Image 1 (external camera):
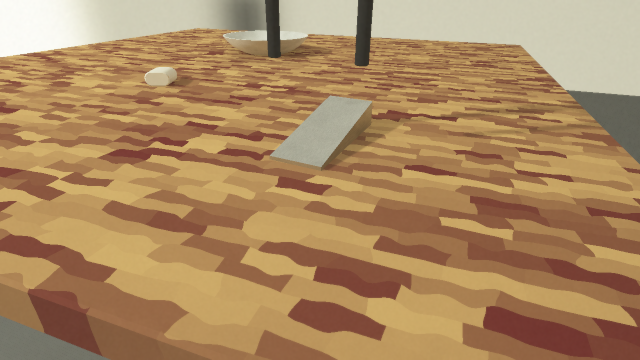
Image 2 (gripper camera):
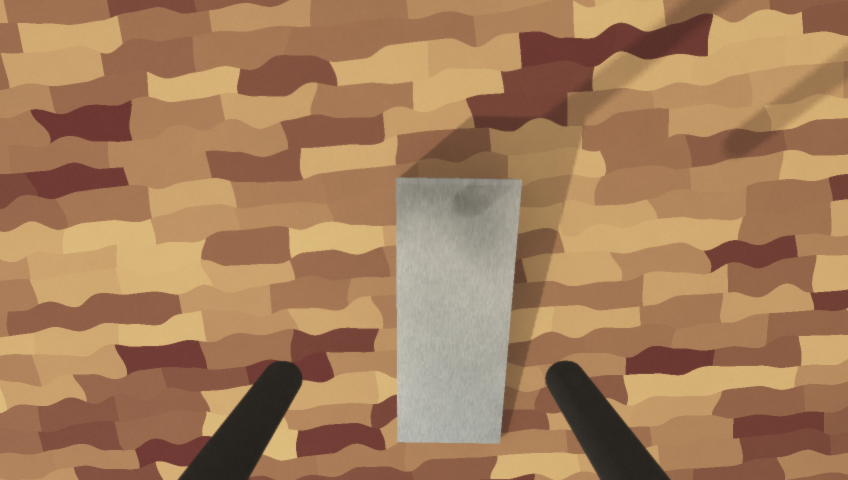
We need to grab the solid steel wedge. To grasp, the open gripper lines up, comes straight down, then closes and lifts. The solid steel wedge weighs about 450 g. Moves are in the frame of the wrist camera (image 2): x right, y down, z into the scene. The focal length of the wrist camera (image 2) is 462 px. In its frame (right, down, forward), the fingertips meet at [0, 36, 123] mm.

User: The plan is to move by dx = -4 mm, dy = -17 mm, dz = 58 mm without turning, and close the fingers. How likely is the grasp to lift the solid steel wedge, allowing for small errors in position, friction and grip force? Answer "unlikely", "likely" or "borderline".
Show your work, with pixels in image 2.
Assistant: Open fingertips: [330, 289] and [494, 289]
Their height above the table: 3 mm
Way in: a finger hits the solid steel wedge at [512, 286].
Answer: unlikely
